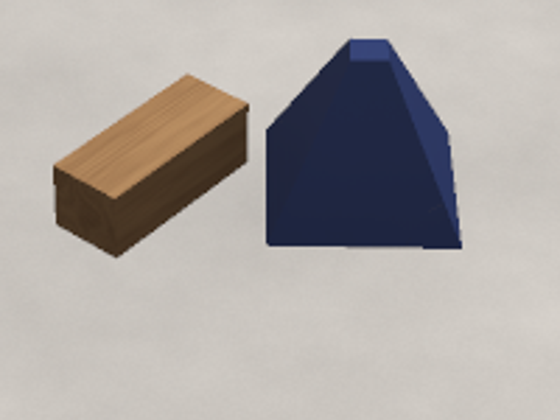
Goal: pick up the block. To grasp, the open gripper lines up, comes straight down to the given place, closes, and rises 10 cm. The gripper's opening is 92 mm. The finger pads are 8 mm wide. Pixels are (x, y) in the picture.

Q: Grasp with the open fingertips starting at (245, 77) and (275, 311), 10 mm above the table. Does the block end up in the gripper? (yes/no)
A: no
